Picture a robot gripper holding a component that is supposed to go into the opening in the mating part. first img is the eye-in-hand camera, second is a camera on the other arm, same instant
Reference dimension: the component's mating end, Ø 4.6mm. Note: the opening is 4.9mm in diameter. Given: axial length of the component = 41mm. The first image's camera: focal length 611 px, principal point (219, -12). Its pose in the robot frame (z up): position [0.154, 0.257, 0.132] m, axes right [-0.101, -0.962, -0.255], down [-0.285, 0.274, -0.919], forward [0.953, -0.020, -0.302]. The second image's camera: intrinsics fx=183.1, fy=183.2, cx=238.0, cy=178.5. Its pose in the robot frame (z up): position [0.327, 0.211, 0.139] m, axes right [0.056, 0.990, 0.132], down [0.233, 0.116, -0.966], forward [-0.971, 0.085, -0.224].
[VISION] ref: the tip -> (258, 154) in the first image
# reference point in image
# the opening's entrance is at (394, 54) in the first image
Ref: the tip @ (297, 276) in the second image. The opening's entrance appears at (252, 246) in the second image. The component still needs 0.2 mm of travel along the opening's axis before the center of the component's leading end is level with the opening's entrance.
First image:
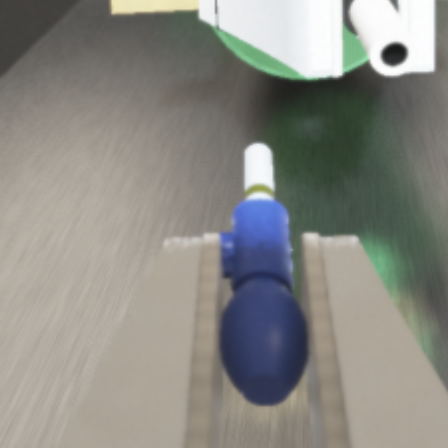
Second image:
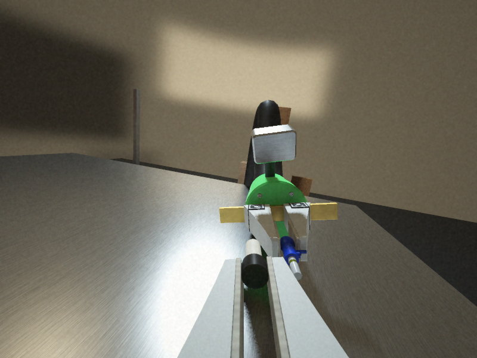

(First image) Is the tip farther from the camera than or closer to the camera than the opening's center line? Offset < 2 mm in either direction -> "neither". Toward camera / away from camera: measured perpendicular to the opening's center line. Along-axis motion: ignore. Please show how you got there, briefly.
The first image: tip at (258, 154), opening at (394, 54)
The second image: tip at (297, 276), opening at (252, 246)
Let g be the gap along the axis, d the offset away from the first image's camera, and s the offset to the right in the first image
s ≈ -26.4 mm
In the first image it looks 4.6 mm out along the axis: 0.55 g + 0.81 d + 0.2 s = 4.6
In the second image it looks -16.0 mm out along the axis: 0.47 g - 0.85 d + 0.23 s = -16.0
Solving: g = 0.4 mm, d = 11.9 mm
Final answer: farther

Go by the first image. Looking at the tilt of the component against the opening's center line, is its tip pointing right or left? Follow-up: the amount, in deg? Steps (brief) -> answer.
Tip at (258, 154)
30 mm back along its center line: (262, 305)
If it were straight, that would be at (274, 303)
The difference has a component of 11.7 px left
At about 7.73 px/mm, that's 11.7 / 7.73 = 1.5 mm
Its back end leans asin(1.5 / 30) = 3° that way, so its tip points right
Final answer: right, 3°

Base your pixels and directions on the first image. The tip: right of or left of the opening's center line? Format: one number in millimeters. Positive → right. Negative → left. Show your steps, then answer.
Tip at (258, 154), opening at (394, 54)
Gap along the axis ≈ 0.2 mm
Pushed straight in, it lands at (258, 153)
Its miss has a component of 159.0 px left
Scale that way ≈ 6.01 px/mm
Offset = 159.0 / 6.01 = 26.5 mm
Final answer: -26.5
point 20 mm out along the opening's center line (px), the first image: (436, 128)
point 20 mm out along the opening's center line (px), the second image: (251, 230)
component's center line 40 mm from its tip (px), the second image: (285, 240)
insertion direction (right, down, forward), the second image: [-0.05, 0.14, -0.99]
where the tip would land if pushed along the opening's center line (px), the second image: (297, 276)
